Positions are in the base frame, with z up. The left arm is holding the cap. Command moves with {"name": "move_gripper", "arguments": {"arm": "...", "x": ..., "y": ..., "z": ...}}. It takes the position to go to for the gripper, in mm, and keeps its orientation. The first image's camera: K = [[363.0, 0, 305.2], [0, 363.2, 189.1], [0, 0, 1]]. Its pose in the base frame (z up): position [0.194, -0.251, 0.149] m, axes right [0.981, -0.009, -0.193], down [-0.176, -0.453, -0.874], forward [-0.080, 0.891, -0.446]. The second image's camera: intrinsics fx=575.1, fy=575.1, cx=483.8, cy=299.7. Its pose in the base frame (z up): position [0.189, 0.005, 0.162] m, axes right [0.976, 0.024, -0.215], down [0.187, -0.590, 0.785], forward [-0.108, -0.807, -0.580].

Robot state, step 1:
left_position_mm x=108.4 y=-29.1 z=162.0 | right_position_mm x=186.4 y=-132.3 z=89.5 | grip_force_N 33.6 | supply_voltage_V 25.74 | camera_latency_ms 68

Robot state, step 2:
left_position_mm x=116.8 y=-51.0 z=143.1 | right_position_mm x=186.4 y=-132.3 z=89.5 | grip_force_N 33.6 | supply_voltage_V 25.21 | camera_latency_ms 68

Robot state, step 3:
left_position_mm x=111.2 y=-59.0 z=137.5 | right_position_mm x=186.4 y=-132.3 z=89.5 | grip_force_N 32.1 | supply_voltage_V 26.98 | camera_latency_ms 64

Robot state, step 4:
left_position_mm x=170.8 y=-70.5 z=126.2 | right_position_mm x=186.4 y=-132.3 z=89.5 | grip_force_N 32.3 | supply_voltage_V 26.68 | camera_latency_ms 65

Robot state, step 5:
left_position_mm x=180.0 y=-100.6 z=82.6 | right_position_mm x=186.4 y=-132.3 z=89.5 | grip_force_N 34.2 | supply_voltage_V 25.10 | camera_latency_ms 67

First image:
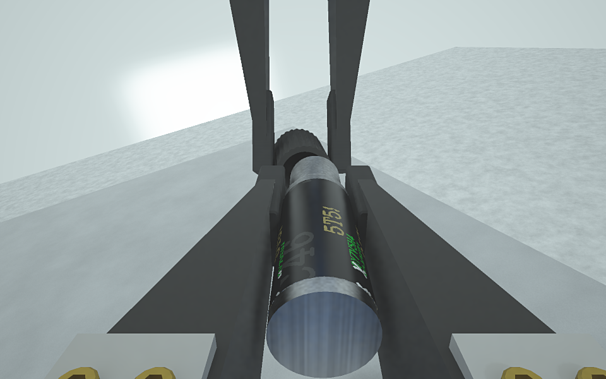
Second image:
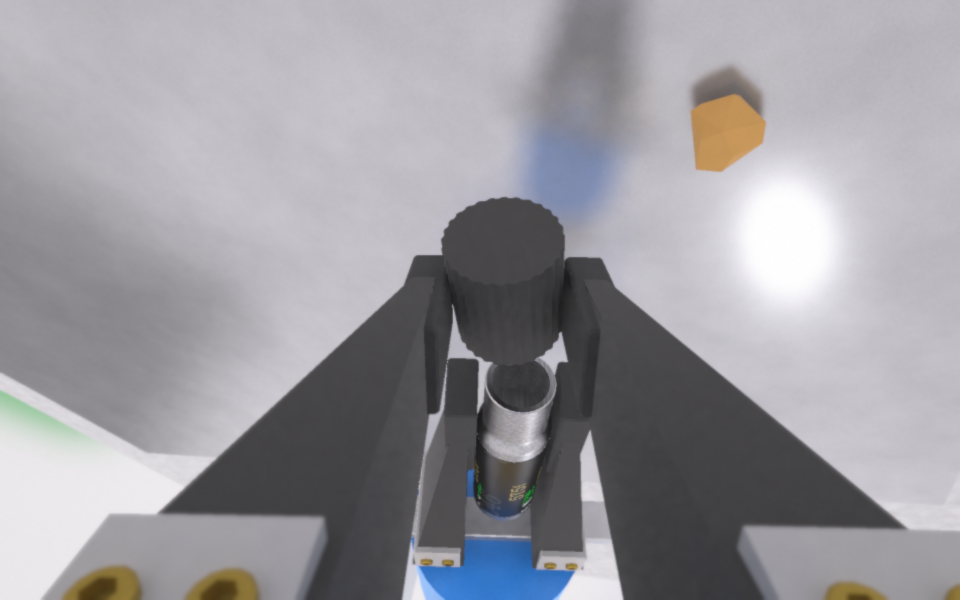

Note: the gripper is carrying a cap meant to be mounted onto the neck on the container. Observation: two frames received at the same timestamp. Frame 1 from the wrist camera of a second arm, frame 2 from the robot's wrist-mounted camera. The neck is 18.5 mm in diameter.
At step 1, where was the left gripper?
x=108.4 y=-29.1 z=162.0

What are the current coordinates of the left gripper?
x=180.0 y=-100.6 z=82.6

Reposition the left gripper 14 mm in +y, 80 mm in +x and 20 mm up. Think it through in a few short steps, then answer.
Now at x=180.0 y=-100.6 z=82.6
Move by x=80.0 y=14.0 z=20.0
x: 180.0 + 80.0 = 260.0
y: -100.6 + 14.0 = -86.6
z: 82.6 + 20.0 = 102.6
Answer: {"name": "move_gripper", "arguments": {"arm": "left", "x": 260.0, "y": -86.6, "z": 102.6}}
